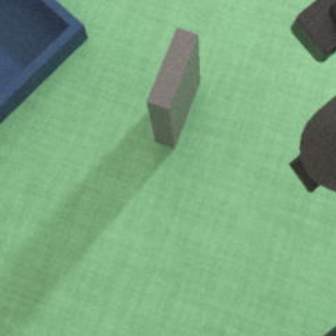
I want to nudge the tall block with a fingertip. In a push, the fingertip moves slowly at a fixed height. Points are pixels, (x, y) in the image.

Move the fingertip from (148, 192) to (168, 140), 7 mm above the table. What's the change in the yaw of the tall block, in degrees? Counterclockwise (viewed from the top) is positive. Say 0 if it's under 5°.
0
